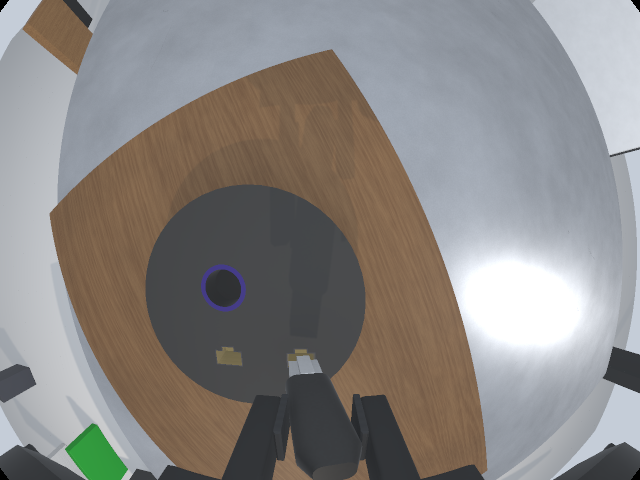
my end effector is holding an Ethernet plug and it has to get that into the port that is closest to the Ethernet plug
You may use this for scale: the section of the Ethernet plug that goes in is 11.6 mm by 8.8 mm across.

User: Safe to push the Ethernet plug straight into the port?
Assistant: No. Swing the Ethernet plug's tail end 6 degrees left, pivoting on its tip. Move the Ethernet plug 1 mm left and 2 mm farther from the camera. Then push it straight in.
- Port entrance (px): (301, 360)
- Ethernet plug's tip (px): (303, 367)
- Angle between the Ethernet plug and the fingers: 11 degrees
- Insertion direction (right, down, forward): [-0.09, 0.01, 1.00]
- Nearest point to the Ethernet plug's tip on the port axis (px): (301, 370)
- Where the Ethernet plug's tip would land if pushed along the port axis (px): (302, 357)
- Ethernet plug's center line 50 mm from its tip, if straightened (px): (309, 460)
